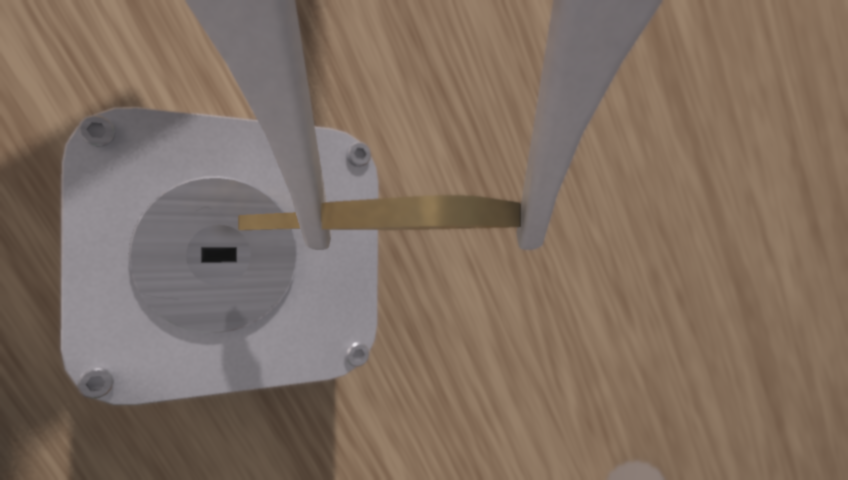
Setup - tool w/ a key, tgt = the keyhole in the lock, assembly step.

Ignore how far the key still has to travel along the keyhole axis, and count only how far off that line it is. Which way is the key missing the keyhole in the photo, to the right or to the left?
It's missing it to the right.
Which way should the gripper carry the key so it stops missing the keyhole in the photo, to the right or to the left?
It should carry it to the left.
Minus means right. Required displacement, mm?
3 mm
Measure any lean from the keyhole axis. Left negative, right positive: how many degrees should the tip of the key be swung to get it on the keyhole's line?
31°
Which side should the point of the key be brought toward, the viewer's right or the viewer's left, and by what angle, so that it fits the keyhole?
The viewer's right, 31°
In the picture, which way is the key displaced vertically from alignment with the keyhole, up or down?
Up
